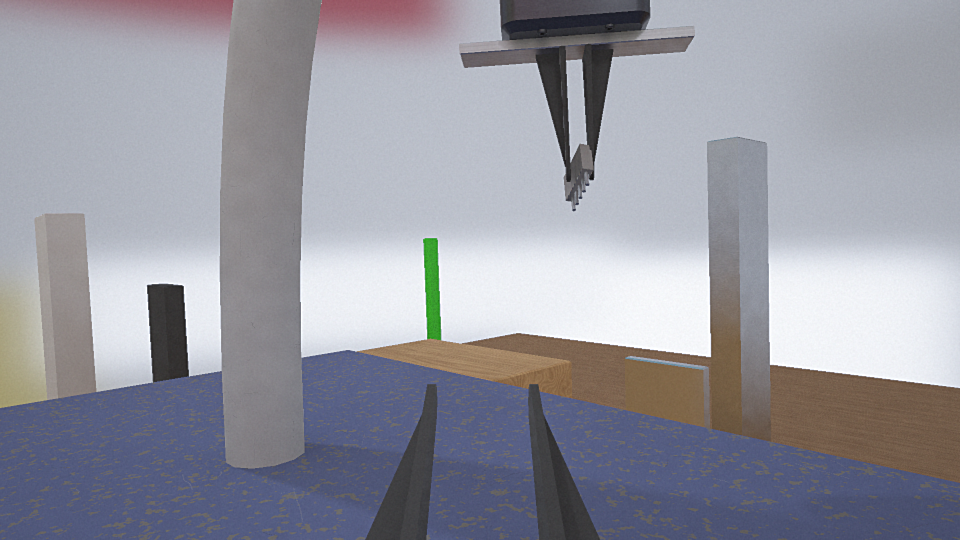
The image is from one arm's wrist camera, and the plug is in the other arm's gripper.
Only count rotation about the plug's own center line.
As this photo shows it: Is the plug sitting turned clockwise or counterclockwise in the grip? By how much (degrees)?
Clockwise, 18°

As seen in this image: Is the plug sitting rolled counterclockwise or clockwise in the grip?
Clockwise

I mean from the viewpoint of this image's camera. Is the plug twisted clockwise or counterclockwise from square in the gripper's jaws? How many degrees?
Clockwise, 18°
